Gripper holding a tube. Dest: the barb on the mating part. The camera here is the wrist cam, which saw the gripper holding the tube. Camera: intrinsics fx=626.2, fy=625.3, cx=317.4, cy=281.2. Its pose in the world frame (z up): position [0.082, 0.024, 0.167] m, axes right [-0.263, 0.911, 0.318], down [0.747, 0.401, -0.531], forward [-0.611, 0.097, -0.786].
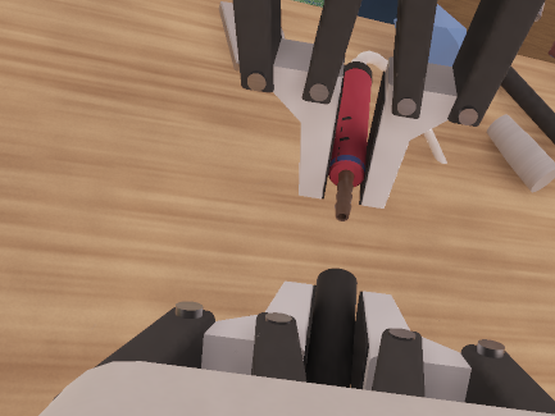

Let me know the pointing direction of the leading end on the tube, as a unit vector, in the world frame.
[-0.98, -0.15, -0.11]
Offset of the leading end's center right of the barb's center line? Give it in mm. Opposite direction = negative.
0
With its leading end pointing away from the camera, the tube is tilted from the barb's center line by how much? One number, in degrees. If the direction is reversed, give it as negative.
3.1
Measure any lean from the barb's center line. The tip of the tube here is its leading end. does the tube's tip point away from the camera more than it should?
yes
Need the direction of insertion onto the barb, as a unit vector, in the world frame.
[-0.99, -0.16, -0.06]
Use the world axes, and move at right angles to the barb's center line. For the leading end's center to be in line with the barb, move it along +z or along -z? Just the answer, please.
+z
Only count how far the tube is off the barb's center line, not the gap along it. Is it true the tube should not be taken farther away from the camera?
Yes
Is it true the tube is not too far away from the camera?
No
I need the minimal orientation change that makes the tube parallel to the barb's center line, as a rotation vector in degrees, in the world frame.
[-1, 3, 1]
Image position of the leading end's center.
(337,281)
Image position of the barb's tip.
(342,216)
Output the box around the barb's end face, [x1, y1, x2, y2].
[335, 211, 348, 221]
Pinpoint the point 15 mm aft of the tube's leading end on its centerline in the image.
(332,331)
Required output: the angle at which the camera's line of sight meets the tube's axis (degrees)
47.4
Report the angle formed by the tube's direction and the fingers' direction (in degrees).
31.4
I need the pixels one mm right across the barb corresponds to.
3.9
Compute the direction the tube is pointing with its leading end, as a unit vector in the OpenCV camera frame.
[0.09, -0.73, 0.67]
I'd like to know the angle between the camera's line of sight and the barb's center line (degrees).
44.6
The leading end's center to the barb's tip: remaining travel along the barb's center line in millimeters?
21 mm
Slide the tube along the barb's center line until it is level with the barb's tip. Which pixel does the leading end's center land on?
(343,219)
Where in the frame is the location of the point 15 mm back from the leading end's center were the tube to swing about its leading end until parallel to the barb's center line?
(331,333)
